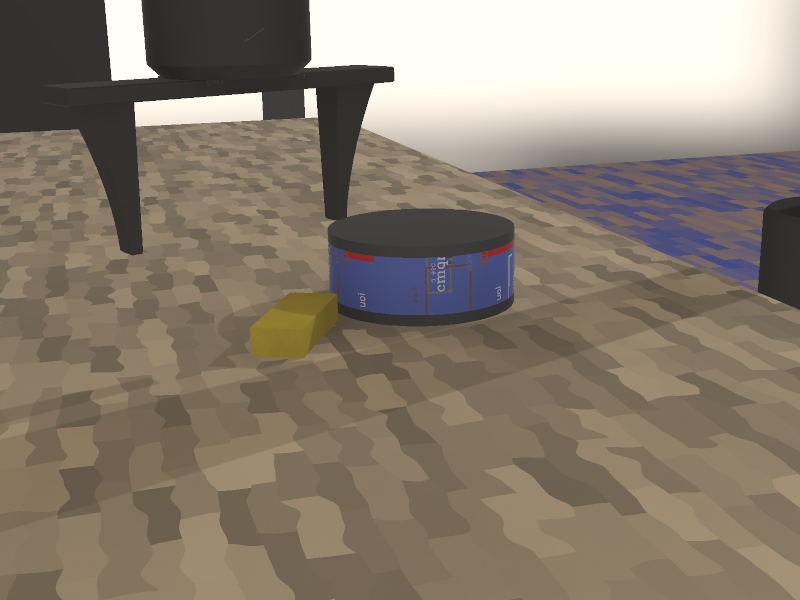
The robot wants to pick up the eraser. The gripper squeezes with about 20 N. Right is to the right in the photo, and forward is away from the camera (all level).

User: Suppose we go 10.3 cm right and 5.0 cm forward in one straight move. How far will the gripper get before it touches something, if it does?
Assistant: All the way
